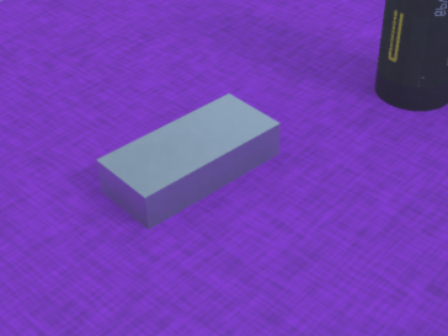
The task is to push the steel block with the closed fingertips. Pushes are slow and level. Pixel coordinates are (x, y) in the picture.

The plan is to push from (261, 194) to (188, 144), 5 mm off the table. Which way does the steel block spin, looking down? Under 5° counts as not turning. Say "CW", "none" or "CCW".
CCW
